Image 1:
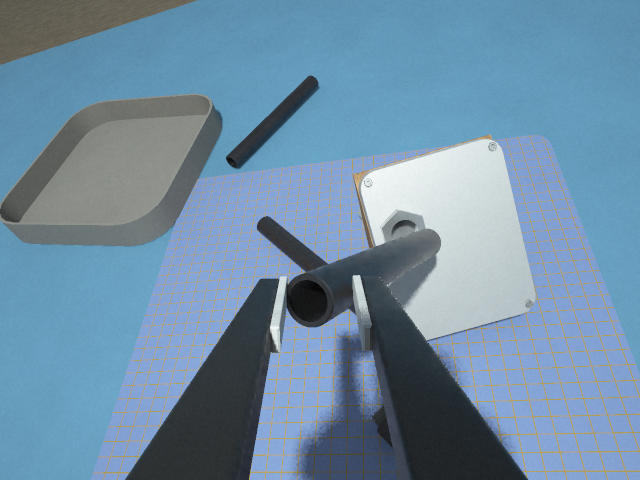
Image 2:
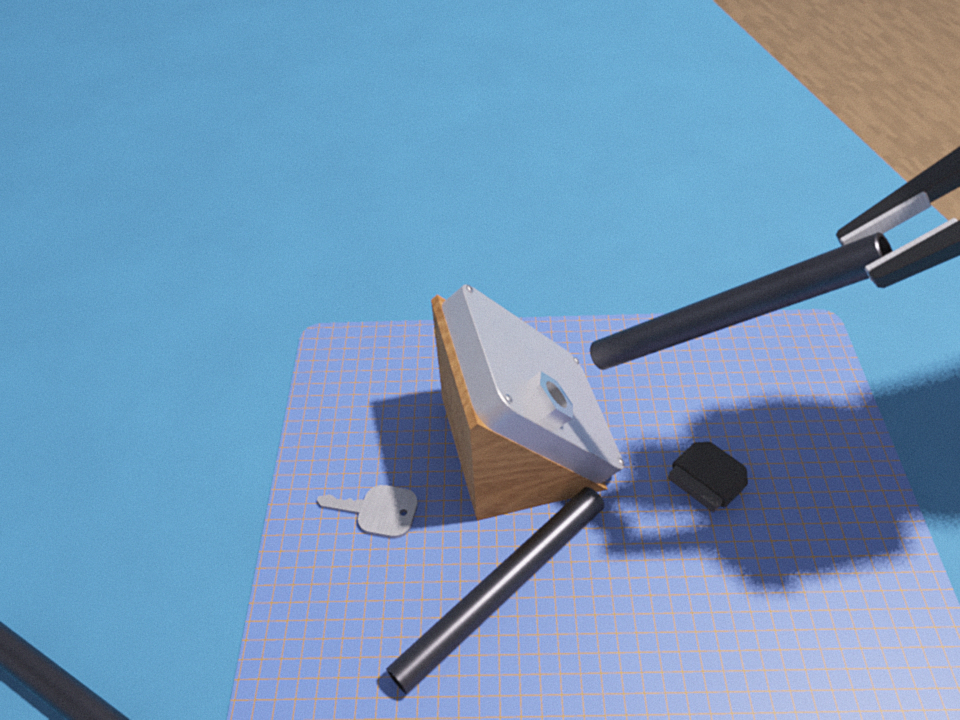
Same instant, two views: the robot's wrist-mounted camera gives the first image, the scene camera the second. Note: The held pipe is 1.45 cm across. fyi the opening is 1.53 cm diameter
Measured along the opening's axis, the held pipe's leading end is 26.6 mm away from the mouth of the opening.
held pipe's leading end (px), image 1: (426, 242)

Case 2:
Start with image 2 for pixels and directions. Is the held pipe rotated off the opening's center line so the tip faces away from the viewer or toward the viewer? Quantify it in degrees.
away, 22°
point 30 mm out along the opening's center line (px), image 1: (415, 242)
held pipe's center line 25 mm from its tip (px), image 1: (413, 249)
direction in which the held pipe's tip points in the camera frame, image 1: [0.43, -0.11, 0.90]
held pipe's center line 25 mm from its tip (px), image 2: (643, 339)
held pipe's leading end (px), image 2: (600, 355)

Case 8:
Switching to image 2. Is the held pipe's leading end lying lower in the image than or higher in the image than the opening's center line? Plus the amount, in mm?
higher, 3 mm
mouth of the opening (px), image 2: (556, 394)
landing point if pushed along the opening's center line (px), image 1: (416, 235)
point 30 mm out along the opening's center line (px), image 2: (607, 357)

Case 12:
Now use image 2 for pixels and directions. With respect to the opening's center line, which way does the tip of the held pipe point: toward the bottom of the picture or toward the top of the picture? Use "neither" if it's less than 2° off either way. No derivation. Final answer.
up

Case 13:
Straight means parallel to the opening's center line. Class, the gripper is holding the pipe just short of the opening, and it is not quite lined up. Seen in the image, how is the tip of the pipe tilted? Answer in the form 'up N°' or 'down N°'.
up 13°

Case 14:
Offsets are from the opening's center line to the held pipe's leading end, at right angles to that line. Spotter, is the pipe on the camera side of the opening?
No

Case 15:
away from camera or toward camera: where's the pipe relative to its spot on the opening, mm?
away from camera, 5 mm
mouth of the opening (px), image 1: (405, 233)
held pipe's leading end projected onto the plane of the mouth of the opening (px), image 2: (556, 387)
